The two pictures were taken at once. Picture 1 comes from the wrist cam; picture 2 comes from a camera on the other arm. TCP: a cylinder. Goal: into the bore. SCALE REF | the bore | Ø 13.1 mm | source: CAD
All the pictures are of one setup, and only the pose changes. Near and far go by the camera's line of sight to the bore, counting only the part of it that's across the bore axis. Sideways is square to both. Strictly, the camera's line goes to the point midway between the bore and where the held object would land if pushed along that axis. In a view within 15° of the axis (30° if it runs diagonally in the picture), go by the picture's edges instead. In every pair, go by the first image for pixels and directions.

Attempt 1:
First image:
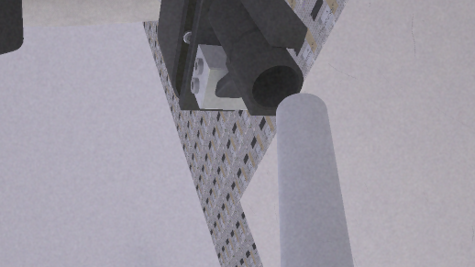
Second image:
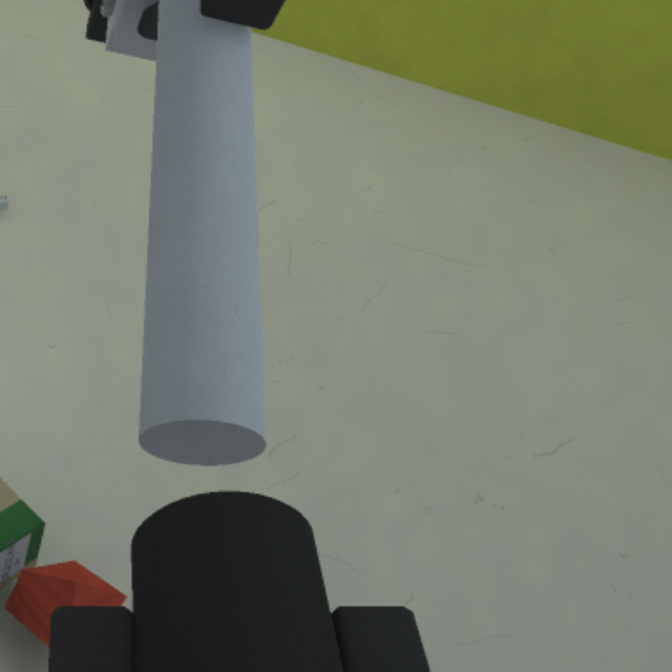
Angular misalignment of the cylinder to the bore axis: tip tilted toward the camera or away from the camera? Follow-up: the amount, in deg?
away, 9.1°
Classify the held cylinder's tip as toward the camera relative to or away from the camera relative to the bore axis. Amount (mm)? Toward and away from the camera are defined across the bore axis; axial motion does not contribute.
away, 1.3 mm
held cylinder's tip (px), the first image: [301, 113]
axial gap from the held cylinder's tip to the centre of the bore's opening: 12.4 mm

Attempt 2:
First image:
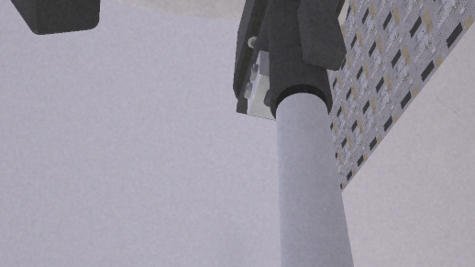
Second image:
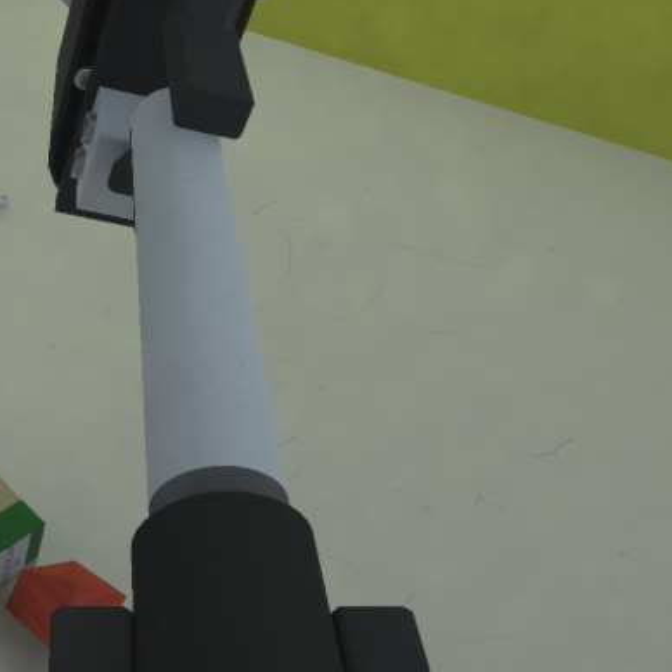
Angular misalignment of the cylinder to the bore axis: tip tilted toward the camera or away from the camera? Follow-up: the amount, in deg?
toward, 0.3°
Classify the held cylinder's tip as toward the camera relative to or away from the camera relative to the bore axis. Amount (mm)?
0.0 mm
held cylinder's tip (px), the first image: [301, 113]
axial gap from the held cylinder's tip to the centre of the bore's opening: 3.3 mm

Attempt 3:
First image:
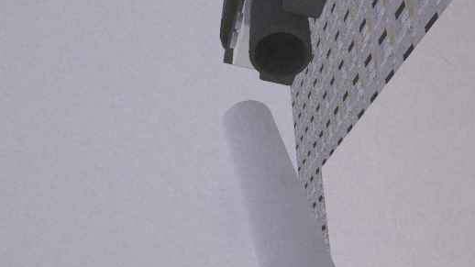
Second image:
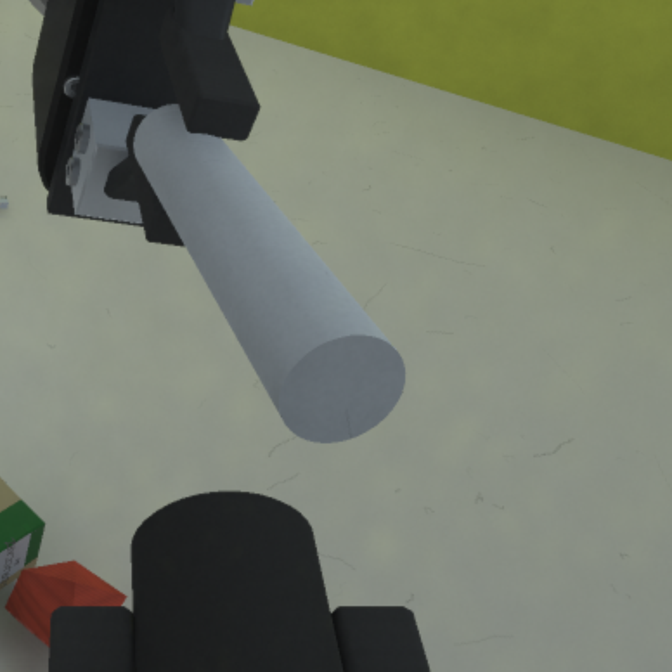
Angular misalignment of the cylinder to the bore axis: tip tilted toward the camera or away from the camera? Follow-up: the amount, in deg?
away, 6.9°
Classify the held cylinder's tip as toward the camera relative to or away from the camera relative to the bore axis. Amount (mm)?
away, 10.7 mm
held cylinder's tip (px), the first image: [247, 121]
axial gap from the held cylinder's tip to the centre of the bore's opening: 12.8 mm
